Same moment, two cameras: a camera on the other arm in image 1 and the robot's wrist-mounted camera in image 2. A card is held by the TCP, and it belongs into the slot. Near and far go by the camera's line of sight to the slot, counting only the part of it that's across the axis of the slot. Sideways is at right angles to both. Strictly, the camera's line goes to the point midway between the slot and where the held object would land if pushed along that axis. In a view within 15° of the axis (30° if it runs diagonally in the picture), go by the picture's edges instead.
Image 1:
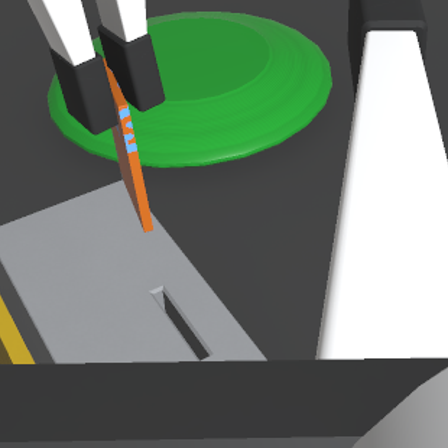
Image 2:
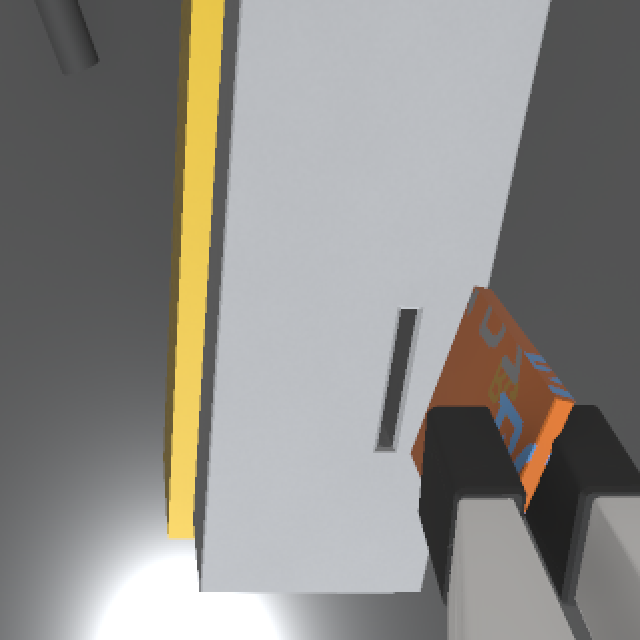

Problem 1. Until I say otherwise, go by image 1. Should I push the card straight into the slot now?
Not yet. Swing the card's back end 4 degrees to the right and 4 degrees toward the viewer, pivoting on its leading end. Roll it 11 degrees anticlockwise, as seen from its back end. Move the card 6.3 mm to the right and 14.0 mm toward the viewer. Then guide it straight in.
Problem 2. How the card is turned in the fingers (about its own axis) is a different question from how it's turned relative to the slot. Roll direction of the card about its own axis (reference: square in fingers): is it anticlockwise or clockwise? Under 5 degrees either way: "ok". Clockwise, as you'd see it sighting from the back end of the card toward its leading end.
Clockwise
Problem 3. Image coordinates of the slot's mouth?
(180, 321)
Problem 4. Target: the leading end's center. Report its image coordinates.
(137, 203)
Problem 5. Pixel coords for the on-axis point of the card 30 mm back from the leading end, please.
(113, 89)
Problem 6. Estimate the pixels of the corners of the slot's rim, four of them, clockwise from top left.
(152, 292), (162, 287), (209, 353), (199, 358)
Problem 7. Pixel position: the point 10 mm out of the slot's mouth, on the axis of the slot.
(176, 289)
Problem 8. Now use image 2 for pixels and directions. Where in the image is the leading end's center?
(448, 374)
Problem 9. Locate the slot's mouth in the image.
(397, 382)
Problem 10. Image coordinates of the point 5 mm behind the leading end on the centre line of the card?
(457, 390)
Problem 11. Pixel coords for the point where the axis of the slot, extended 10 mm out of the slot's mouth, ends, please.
(411, 416)
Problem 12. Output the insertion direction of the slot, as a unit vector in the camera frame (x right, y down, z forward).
[-0.10, -0.57, 0.82]
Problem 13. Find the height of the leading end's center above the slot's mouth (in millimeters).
24.7 mm
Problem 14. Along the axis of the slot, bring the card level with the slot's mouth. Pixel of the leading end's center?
(407, 291)
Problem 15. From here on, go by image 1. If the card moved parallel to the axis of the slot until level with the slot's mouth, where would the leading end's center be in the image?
(148, 284)
